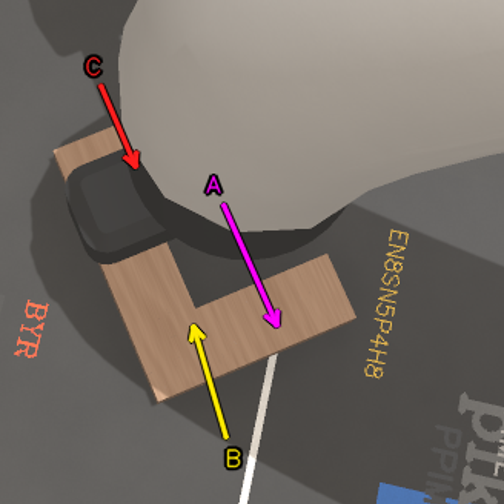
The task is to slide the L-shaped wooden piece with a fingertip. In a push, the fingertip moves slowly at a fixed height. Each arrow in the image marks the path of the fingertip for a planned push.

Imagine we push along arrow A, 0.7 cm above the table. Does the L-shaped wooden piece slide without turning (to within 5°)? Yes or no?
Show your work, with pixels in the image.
The push goes from (223, 205) to (276, 325).
In the image, it goes mostly down.
The center of mass is at (183, 281).
The push's line passes right of the center of mass.
Pushing down, right of the center of mass, turns it clockwise.
Answer: No
